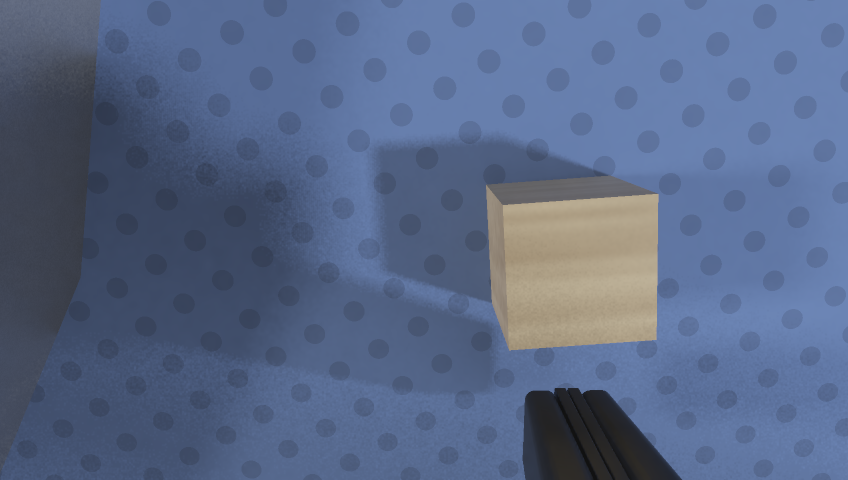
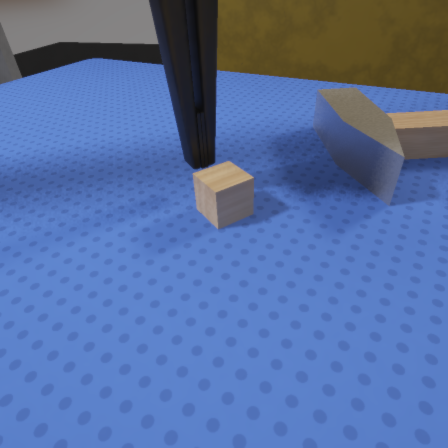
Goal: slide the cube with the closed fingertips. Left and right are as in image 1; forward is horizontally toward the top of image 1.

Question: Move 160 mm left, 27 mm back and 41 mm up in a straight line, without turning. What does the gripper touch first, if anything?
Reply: Nothing
